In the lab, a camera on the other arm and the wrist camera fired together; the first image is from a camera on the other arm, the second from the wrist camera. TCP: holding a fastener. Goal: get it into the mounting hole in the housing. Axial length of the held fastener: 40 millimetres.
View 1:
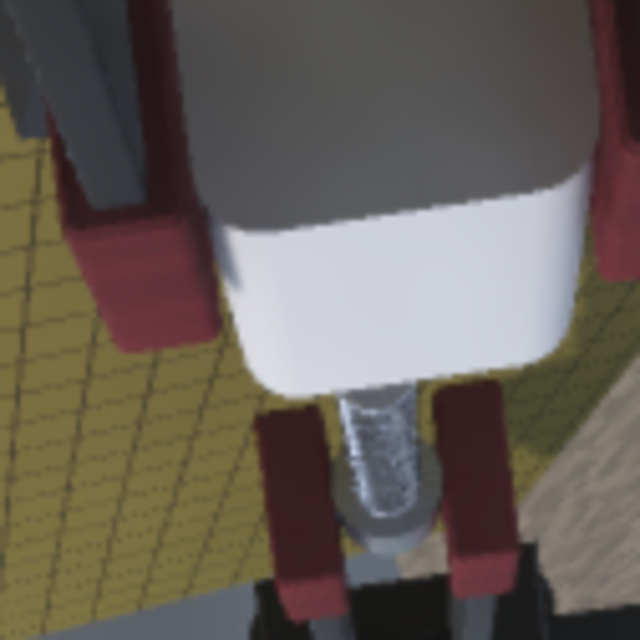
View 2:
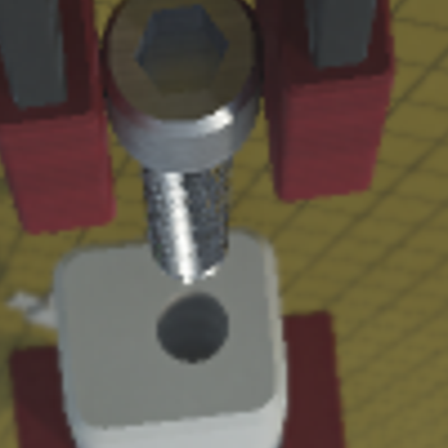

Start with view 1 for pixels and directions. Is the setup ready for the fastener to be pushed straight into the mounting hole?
Yes. It's lined up and straight, so slide it straight in.

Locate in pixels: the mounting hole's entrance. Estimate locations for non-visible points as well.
(361, 240)

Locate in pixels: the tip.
(374, 371)

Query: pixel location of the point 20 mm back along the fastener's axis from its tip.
(382, 443)

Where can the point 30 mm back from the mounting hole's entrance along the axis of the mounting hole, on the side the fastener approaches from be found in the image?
(376, 380)

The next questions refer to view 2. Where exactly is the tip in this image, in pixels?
(189, 242)

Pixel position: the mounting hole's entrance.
(192, 326)

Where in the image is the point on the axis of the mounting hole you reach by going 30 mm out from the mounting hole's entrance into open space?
(188, 232)

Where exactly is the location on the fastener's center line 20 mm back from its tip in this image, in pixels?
(186, 160)

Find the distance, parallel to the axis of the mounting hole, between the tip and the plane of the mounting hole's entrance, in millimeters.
27 mm

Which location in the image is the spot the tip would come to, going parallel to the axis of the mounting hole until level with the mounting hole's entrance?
(193, 326)

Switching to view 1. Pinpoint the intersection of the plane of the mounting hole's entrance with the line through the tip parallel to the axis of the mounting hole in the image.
(360, 241)
